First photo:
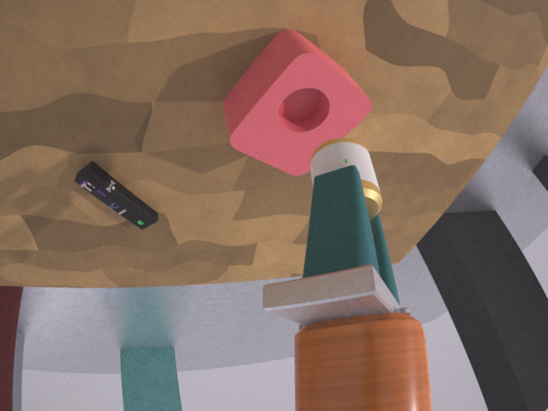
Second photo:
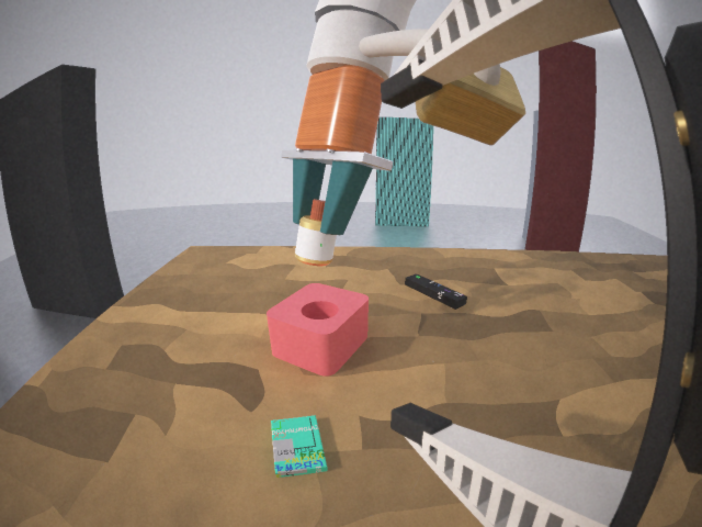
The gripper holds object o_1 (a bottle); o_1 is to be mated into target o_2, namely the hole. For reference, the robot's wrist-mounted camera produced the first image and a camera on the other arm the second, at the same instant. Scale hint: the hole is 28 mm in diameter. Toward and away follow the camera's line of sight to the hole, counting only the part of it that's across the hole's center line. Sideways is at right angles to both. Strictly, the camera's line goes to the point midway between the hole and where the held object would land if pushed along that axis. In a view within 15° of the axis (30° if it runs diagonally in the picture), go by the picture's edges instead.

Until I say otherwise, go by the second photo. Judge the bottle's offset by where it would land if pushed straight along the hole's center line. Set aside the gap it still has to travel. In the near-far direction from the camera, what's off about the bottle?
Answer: It's too near the camera.
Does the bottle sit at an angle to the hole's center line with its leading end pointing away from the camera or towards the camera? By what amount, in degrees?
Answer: towards, 5°
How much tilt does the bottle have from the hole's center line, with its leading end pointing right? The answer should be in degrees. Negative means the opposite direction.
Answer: -11
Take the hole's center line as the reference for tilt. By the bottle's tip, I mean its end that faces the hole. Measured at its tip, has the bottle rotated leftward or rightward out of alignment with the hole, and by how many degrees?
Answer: Leftward, 11°
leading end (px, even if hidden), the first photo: (339,156)
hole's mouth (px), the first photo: (304,111)
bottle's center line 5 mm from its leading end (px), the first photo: (340,165)
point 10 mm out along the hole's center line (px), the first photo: (310,121)
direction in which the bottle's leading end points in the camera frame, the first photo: [-0.02, -0.81, 0.58]
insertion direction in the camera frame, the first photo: [-0.22, -0.75, 0.62]
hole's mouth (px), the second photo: (319,309)
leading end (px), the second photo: (313,260)
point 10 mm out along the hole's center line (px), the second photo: (319,297)
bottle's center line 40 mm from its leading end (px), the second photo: (322,203)
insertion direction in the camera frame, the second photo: [0.00, 0.93, 0.37]
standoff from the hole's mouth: 39.9 mm
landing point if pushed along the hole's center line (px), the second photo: (315,311)
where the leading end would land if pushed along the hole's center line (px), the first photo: (311,107)
